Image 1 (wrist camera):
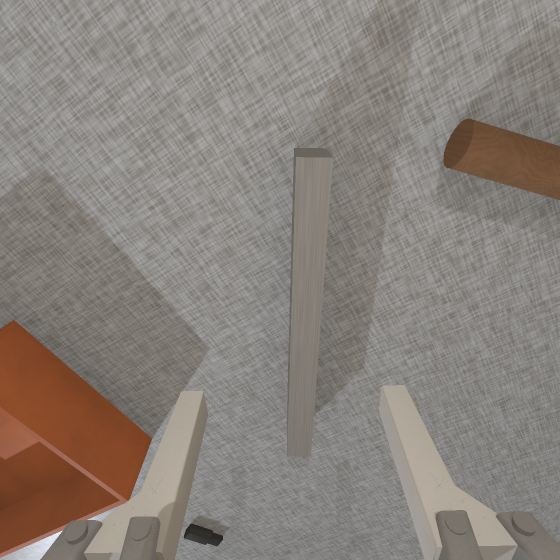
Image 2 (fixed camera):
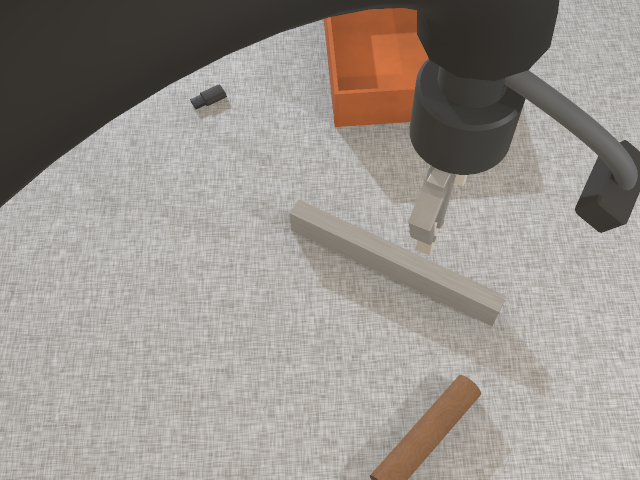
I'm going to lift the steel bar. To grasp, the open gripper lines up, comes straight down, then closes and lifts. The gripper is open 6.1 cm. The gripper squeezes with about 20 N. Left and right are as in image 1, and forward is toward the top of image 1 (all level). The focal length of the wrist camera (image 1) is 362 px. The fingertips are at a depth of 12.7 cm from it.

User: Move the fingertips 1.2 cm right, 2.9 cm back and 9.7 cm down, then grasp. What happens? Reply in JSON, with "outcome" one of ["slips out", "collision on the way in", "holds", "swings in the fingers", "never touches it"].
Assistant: {"outcome": "holds"}
